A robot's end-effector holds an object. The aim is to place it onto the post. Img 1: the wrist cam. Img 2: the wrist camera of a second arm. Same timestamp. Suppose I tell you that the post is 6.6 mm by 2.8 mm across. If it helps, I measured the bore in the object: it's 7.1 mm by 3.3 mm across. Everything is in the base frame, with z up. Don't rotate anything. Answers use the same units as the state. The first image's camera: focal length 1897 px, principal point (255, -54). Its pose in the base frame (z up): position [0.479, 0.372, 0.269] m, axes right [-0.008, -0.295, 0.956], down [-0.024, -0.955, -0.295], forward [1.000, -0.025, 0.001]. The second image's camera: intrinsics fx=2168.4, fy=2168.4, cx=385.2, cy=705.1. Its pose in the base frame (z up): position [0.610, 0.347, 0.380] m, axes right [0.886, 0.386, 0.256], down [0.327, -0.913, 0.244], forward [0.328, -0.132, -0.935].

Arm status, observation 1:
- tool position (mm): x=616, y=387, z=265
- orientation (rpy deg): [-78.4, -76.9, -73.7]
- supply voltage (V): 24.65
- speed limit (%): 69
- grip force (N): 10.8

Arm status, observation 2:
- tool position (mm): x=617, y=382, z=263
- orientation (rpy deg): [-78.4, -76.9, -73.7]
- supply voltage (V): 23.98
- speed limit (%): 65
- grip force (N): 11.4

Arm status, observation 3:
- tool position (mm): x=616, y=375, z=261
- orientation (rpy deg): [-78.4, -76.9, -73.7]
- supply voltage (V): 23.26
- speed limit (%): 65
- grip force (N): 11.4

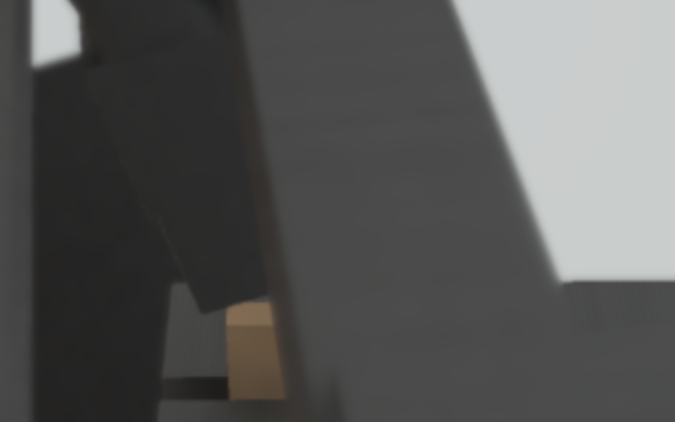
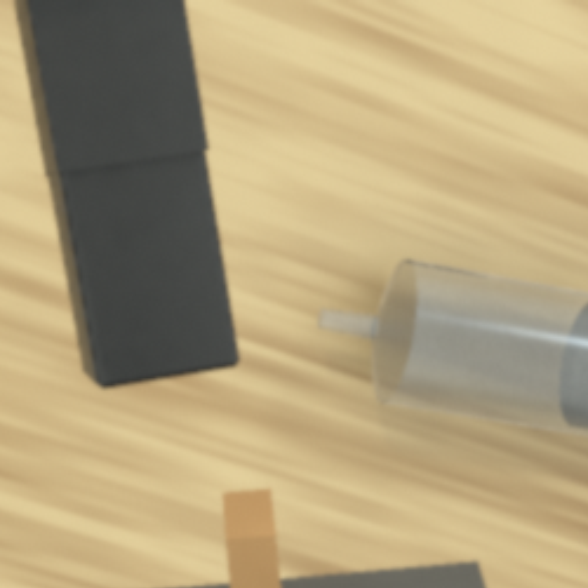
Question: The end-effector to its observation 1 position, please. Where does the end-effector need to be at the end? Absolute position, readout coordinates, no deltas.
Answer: x=616, y=387, z=265
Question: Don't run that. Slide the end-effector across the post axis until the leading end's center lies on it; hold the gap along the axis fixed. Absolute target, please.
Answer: x=620, y=377, z=262
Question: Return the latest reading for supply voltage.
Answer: 23.26 V
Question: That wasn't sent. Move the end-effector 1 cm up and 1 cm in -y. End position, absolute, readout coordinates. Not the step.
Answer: x=616, y=365, z=271
